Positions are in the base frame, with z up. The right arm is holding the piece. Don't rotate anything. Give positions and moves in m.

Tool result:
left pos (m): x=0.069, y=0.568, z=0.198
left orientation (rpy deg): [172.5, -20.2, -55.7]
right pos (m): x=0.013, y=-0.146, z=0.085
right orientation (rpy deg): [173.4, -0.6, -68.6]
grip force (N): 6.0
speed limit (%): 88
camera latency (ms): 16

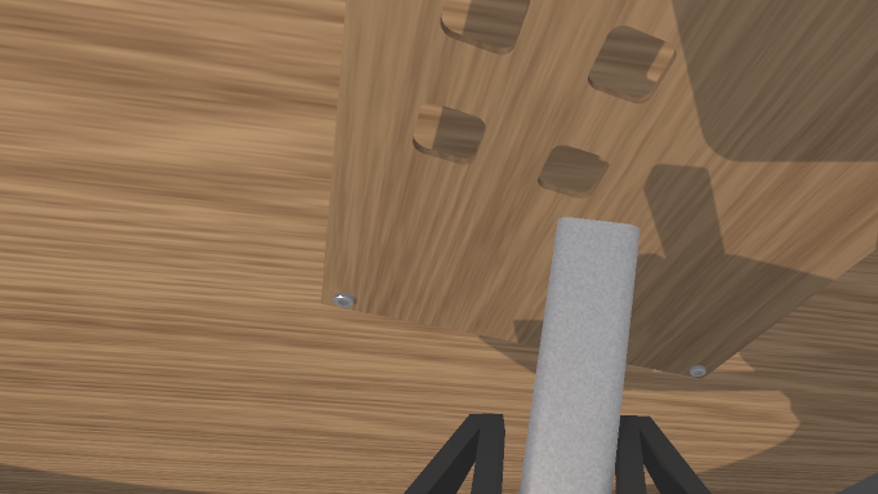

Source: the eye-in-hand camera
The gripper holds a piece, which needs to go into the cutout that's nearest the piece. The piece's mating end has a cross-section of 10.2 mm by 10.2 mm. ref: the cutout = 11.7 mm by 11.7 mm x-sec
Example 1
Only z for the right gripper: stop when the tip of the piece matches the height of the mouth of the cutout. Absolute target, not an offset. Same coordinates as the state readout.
x=0.013, y=-0.146, z=0.050
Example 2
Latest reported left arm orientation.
[172.5, -20.2, -55.7]
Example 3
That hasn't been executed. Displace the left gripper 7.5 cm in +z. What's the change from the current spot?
x=0.000, y=0.000, z=0.075
